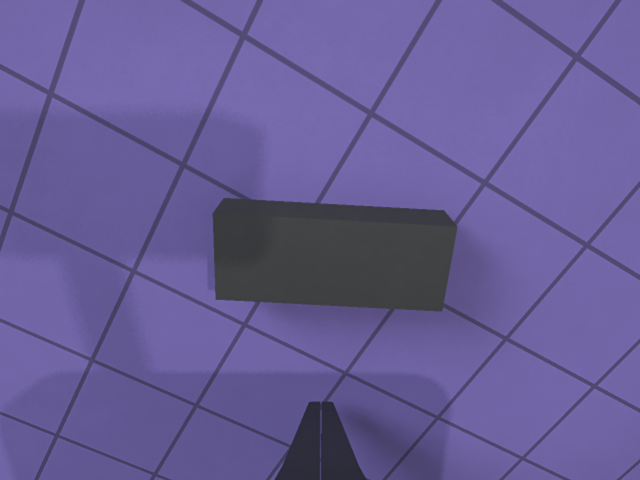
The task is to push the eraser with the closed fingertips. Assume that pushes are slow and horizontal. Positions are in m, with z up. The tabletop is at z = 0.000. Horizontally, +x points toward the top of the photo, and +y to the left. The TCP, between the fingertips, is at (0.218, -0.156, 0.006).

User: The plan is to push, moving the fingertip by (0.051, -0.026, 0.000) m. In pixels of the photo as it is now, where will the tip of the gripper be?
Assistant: (422, 250)

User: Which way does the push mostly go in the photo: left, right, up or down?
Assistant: up

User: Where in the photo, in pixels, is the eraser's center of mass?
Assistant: (331, 254)

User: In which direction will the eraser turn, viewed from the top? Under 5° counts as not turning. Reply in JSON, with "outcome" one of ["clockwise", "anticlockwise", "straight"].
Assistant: {"outcome": "anticlockwise"}
